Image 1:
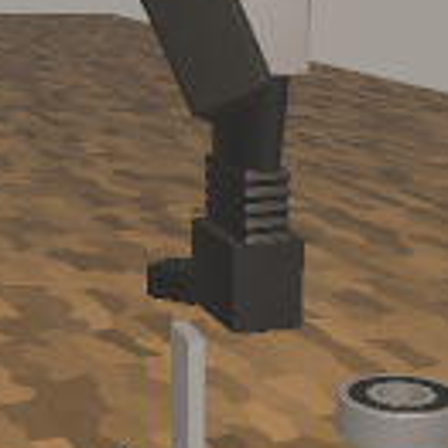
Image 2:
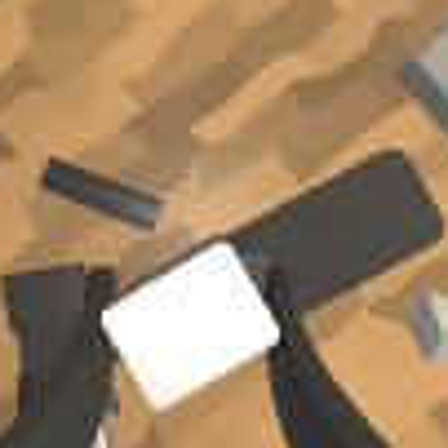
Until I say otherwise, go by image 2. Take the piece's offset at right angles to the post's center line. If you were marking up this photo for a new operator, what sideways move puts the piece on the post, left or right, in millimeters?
Right, 9 mm

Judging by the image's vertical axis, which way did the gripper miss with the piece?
Up

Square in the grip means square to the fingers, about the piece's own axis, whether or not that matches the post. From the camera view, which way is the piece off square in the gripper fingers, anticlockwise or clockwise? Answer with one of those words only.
anticlockwise
